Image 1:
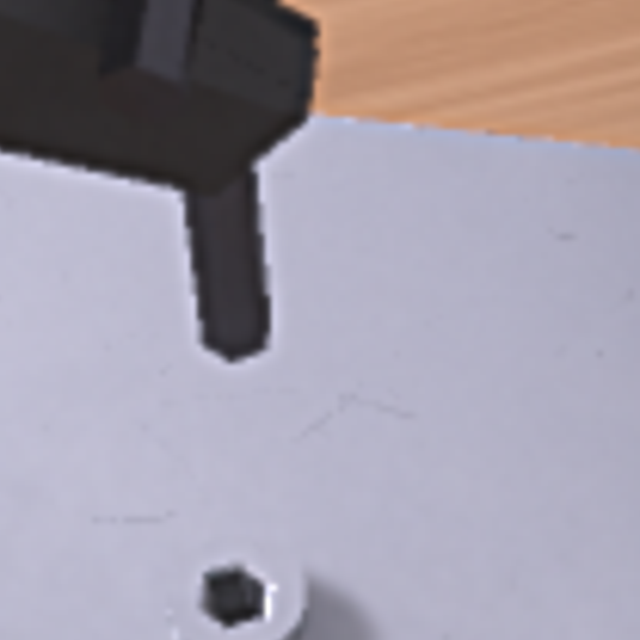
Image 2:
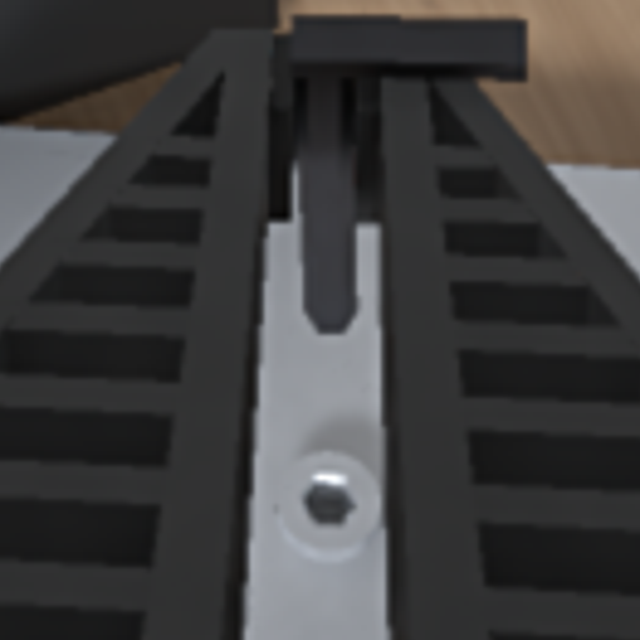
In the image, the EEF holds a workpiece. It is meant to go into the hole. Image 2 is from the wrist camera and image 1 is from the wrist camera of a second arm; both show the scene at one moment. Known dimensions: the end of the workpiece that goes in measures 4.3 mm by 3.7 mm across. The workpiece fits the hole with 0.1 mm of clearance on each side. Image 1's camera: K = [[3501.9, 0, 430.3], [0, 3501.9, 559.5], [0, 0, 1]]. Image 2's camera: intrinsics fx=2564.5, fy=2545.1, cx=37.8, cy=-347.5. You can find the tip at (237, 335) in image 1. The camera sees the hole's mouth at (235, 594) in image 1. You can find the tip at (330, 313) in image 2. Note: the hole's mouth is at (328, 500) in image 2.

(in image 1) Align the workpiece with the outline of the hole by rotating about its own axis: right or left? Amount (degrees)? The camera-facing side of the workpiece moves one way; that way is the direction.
left, 3 degrees
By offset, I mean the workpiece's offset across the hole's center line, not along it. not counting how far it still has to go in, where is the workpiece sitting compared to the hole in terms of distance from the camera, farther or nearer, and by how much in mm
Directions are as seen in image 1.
nearer, 1 mm
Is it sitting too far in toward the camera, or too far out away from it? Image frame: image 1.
Too far in toward the camera
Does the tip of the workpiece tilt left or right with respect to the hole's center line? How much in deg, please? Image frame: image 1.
0 degrees
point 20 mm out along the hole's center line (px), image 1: (213, 426)
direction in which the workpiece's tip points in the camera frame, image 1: [0.02, 0.51, 0.86]
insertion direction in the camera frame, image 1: [0.02, 0.51, 0.86]
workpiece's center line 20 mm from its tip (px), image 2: (327, 186)
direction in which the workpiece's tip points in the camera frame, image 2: [0.10, 0.66, 0.74]
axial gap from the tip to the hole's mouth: 31 mm
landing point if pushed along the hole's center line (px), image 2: (335, 476)
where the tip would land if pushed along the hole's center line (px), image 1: (268, 605)
